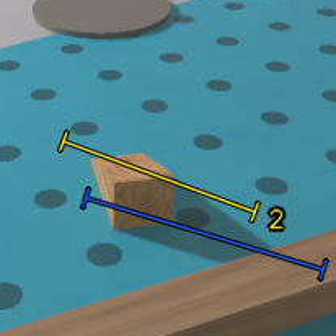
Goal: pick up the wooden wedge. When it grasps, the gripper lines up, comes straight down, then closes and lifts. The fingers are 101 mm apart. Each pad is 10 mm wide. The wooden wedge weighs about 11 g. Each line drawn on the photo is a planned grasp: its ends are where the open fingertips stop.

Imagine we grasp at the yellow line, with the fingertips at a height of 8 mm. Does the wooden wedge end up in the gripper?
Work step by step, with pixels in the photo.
Open fingertips: (63, 141) and (254, 212)
Way in: clear.
The fingers overlap it by 9 mm from their tips.
They meet a corner or a slope.
That's too steep for friction to hold.
Answer: No
